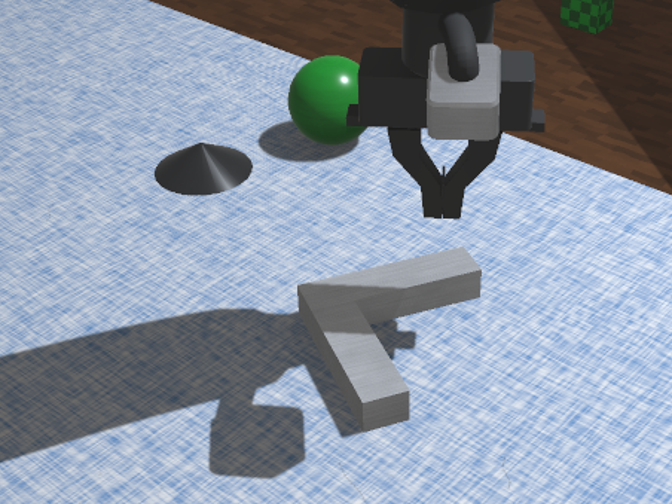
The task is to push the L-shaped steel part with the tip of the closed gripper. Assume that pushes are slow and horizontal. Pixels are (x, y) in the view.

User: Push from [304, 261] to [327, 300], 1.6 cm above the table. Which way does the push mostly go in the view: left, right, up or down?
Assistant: down

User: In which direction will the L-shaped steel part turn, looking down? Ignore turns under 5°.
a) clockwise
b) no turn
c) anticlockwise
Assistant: c
